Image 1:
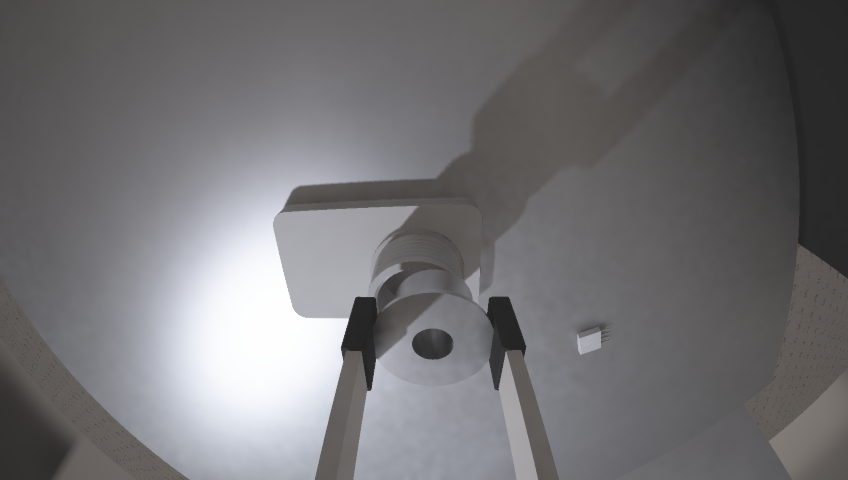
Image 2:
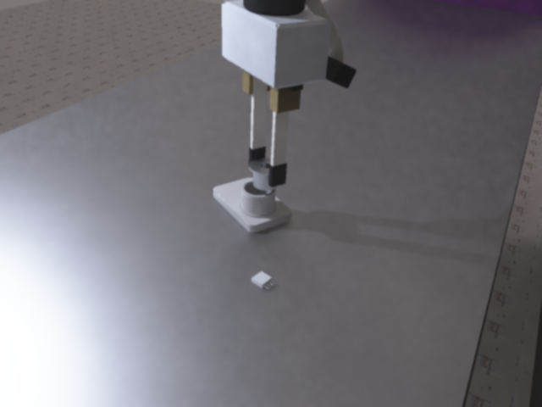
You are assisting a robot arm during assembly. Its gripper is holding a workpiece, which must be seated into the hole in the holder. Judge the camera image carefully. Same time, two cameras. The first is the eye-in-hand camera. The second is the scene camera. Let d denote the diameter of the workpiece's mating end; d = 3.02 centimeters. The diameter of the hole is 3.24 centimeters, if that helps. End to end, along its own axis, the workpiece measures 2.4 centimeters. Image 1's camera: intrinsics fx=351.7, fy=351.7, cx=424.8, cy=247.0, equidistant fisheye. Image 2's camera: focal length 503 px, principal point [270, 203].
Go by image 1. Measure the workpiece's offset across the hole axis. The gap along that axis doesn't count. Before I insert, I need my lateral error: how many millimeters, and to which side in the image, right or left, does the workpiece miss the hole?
7.0 mm, right

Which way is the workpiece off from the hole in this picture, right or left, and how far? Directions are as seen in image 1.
Right, 7.0 mm

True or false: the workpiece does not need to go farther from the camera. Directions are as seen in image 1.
False

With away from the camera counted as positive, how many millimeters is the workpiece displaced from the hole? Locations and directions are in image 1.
-5.7 mm
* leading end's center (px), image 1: [433, 303]
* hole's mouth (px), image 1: [416, 305]
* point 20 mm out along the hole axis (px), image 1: [414, 336]
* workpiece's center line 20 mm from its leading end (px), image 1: [433, 336]
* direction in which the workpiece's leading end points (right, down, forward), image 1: [0.03, -0.42, 0.91]
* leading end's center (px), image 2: [265, 184]
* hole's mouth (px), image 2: [258, 187]
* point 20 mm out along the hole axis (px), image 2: [259, 172]
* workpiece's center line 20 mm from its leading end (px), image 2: [266, 168]
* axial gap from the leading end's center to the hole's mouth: 7.1 mm
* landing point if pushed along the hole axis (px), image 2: [265, 189]
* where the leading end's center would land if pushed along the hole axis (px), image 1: [433, 293]
